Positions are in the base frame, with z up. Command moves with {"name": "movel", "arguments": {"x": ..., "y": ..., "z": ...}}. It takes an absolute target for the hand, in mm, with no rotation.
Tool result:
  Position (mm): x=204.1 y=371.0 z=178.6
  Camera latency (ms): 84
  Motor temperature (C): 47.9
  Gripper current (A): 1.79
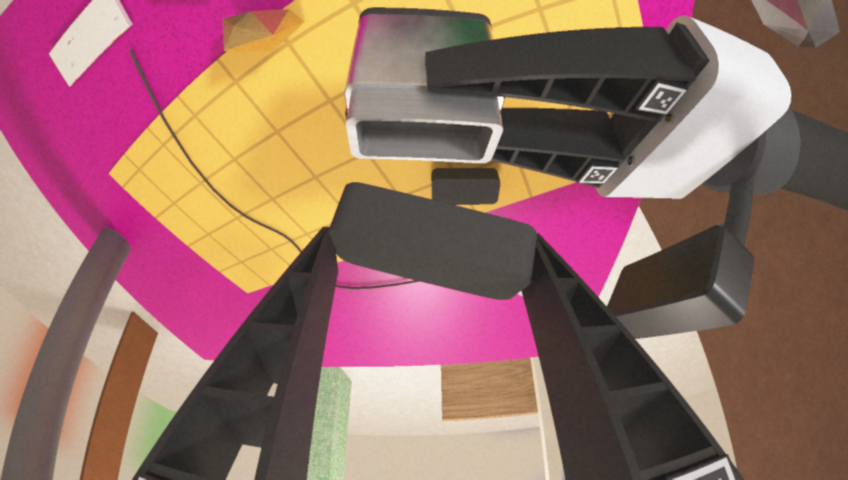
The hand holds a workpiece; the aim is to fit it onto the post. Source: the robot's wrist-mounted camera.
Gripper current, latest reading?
1.79 A

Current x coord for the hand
204.1

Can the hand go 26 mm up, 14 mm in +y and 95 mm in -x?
{"name": "movel", "arguments": {"x": 109.1, "y": 385.0, "z": 204.6}}
